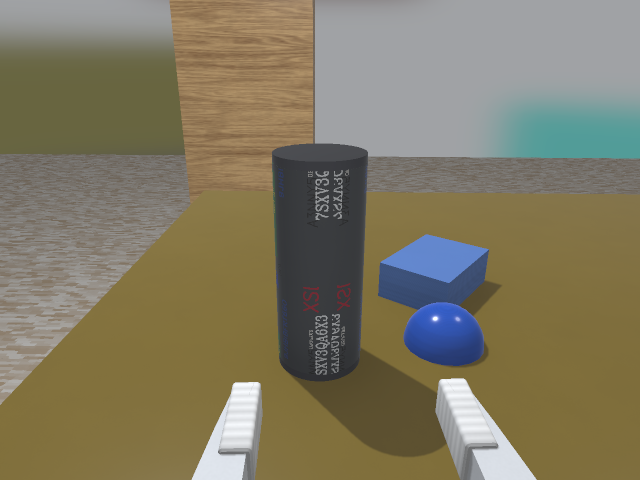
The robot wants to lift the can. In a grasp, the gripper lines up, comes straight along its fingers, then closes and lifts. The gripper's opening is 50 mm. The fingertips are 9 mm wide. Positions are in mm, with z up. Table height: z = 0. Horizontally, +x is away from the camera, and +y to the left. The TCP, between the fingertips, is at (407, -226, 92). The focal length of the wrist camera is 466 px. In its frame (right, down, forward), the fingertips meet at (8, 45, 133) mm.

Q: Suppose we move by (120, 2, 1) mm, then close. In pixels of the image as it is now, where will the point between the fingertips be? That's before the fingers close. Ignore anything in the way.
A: (331, 240)

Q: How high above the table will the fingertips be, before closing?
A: 93 mm

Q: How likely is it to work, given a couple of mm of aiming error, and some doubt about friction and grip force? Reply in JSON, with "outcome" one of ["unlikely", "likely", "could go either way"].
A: {"outcome": "unlikely"}

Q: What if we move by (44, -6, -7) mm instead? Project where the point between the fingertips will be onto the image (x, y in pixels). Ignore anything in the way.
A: (358, 333)

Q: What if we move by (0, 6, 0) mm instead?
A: (330, 397)

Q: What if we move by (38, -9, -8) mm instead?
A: (368, 344)

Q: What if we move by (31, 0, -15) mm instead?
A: (343, 373)

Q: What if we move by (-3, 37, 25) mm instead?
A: (210, 327)

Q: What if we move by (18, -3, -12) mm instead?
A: (356, 389)

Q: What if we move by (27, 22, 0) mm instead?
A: (280, 342)

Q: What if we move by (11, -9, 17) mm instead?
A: (380, 325)
